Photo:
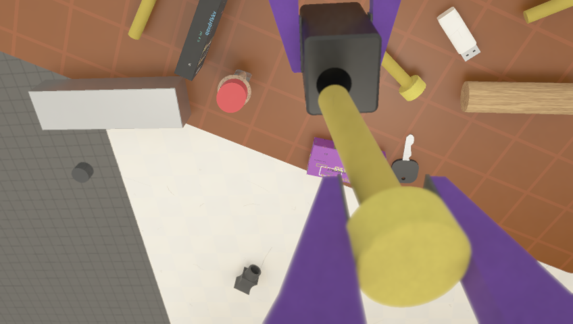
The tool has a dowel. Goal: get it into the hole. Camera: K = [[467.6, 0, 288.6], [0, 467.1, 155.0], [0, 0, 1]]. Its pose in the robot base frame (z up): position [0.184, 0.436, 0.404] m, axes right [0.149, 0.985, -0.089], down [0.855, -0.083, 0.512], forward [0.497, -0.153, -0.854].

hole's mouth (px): [334, 84]
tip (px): [333, 99]
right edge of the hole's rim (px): [351, 79]
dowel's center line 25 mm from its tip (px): [350, 133]
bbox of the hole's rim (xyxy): [316, 67, 351, 100]
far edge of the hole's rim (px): [337, 100]
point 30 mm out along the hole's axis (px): [344, 123]
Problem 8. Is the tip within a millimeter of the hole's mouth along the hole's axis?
no
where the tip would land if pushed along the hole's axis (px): [331, 91]
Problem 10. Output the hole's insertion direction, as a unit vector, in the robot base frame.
[-0.01, -0.10, -0.99]
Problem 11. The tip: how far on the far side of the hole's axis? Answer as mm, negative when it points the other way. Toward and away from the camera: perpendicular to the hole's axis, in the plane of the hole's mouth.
2.2
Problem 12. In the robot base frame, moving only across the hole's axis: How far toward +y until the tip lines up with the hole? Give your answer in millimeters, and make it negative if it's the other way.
1.0
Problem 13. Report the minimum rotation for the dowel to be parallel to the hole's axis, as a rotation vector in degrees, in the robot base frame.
[5, 0, 0]
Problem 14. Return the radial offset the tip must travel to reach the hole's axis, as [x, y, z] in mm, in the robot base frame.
[-2.4, 1.0, -0.1]
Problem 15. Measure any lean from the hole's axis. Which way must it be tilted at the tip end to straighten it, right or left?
right
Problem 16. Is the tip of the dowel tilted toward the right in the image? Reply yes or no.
no
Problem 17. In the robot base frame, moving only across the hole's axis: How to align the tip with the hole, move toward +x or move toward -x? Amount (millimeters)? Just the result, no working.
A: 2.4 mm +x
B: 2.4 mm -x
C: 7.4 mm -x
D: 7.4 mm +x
B
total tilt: 5°
